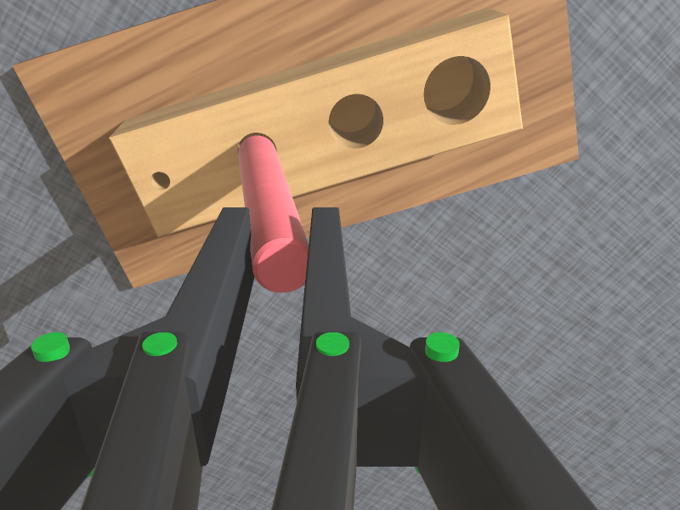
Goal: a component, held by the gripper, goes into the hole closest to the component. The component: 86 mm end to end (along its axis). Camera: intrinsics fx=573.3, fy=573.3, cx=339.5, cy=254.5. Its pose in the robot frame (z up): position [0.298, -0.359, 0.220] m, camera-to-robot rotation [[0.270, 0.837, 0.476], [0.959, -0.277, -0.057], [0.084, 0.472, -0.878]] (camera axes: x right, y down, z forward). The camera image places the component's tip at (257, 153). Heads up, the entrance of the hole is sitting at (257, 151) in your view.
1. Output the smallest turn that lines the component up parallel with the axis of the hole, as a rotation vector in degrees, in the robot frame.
[7, 0, 0]
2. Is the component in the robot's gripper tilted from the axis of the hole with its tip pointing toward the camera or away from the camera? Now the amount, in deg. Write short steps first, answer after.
Tip at (257, 153)
50 mm back along its center line: (269, 206)
If it were straight, that would be at (248, 214)
The difference has a component of 10.6 px toward the camera
At about 3.53 px/mm, that's 10.6 / 3.53 = 3.0 mm
Its tail end leans asin(3.0 / 50) = 3° that way, so its tip points away from the camera
Answer: 3 deg away
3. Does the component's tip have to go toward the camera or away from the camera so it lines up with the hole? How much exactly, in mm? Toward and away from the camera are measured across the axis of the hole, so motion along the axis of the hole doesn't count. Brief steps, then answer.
Tip at (257, 153), hole at (257, 151)
Gap along the axis ≈ 1.8 mm
Pushed straight in, it lands at (257, 151)
Its miss has a component of 0.1 px away from the camera
Scale that way ≈ 2.83 px/mm
Offset = 0.1 / 2.83 = 0.0 mm
Answer: 0.0 mm
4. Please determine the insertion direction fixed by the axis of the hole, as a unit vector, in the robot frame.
[0.00, 0.00, -1.00]
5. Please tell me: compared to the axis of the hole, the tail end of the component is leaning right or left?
Right
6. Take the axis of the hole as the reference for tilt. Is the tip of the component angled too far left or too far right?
Too far left
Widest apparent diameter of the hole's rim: 40 px
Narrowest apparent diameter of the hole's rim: 37 px
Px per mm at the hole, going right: 3.0
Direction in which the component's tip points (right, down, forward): [-0.19, -0.43, 0.88]
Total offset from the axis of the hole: 0.1 mm
